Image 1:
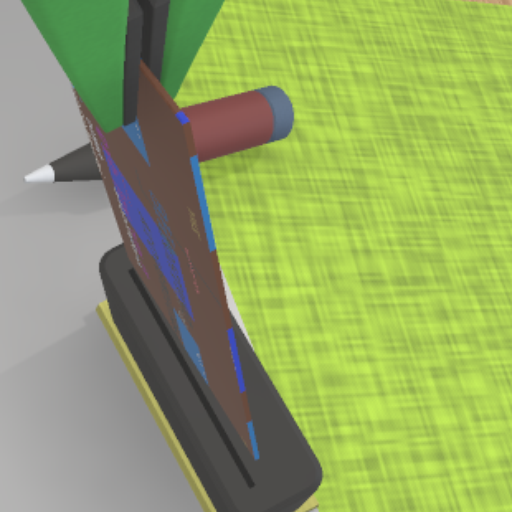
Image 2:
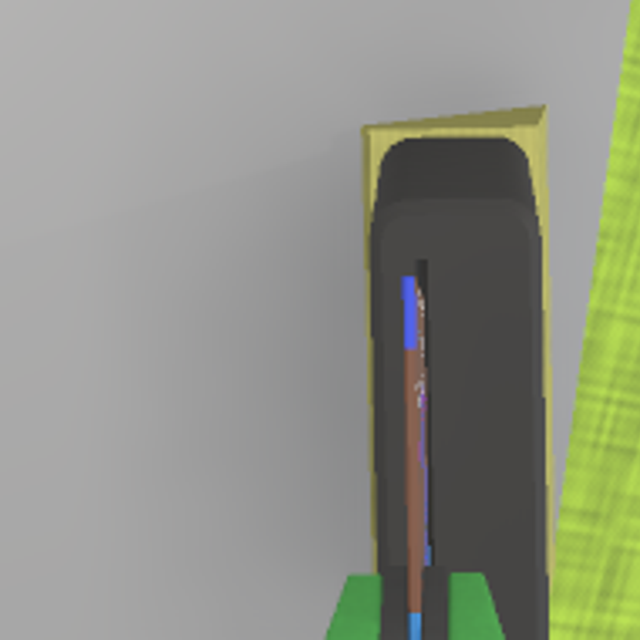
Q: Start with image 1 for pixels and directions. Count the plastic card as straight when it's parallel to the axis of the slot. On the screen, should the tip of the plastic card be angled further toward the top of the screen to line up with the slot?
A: Yes

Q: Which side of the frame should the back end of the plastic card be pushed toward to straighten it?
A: Right
